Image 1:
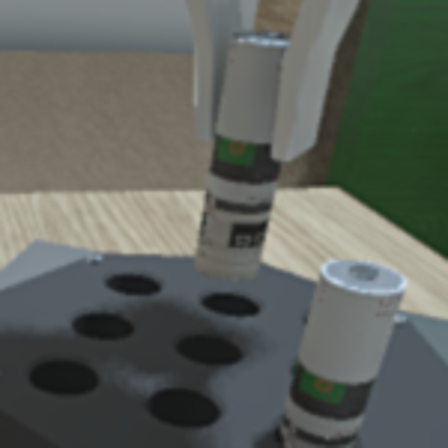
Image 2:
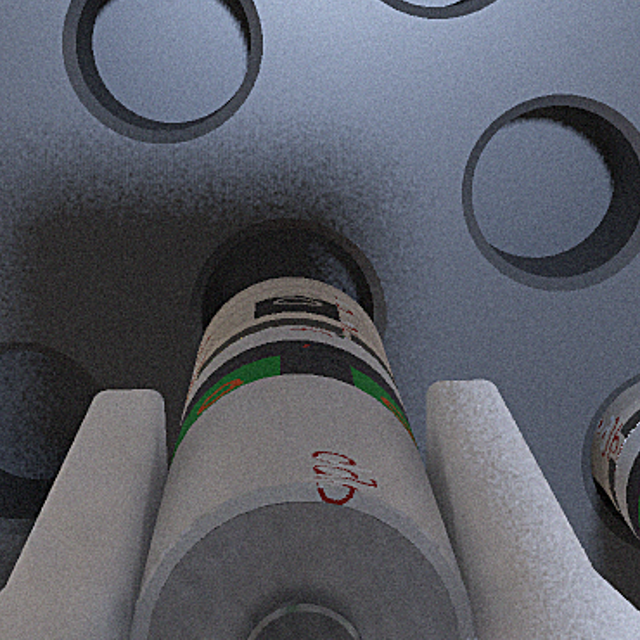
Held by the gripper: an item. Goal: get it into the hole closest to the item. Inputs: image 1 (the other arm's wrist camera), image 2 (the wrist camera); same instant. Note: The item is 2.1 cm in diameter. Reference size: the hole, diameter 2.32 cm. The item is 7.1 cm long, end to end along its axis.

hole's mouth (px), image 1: [210, 346]
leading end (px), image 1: [225, 267]
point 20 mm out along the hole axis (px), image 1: [219, 295]
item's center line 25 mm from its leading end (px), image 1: [240, 193]
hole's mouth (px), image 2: [287, 316]
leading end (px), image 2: [291, 370]
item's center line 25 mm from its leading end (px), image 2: [294, 436]
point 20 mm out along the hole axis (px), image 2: [289, 351]
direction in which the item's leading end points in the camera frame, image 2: [-0.01, -0.06, 1.00]
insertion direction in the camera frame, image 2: [-0.01, -0.07, 1.00]
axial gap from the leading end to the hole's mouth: 30.1 mm
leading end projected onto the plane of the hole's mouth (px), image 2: [289, 314]
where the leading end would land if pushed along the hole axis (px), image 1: [210, 346]
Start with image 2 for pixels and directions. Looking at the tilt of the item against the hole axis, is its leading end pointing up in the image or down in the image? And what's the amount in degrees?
0°
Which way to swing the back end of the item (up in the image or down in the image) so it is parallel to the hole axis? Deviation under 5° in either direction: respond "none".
none
